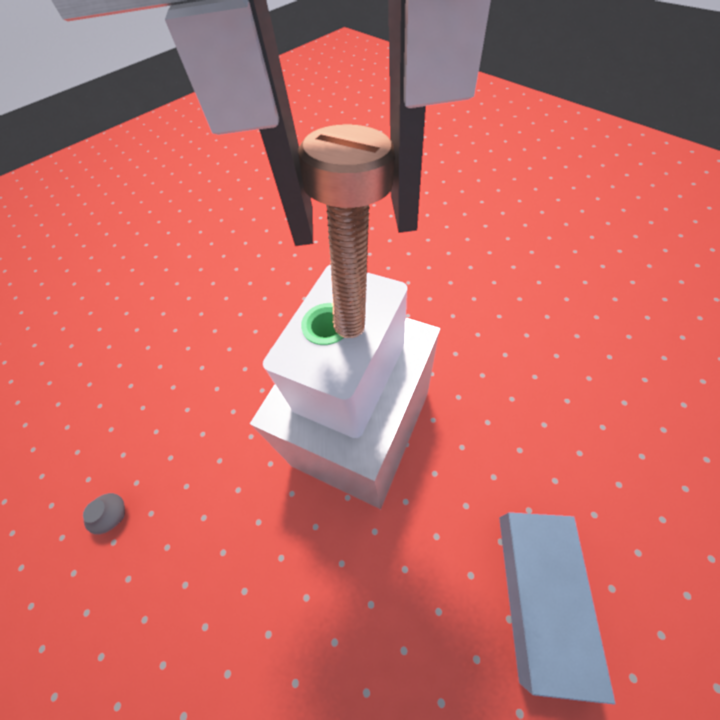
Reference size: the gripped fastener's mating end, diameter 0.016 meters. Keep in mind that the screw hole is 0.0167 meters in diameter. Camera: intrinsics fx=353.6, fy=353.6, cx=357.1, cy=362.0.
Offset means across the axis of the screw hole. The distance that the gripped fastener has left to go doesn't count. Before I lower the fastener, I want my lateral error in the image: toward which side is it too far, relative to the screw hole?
The right.

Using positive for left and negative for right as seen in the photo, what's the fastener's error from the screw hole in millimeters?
-11 mm

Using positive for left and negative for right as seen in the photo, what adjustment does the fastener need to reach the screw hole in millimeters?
+11 mm

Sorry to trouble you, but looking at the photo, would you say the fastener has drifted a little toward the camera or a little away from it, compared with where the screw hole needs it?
toward

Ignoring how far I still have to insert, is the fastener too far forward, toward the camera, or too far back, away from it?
It's too far forward.

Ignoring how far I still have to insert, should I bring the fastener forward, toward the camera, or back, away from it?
I should bring it back.

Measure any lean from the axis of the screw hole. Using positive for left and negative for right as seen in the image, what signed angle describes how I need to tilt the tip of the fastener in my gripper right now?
-6.5°

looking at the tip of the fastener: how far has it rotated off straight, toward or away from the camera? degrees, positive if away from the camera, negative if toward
-3.4°

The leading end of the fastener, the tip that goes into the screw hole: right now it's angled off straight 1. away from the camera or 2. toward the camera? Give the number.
2

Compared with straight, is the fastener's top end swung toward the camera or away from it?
The top end is swung away from the camera.
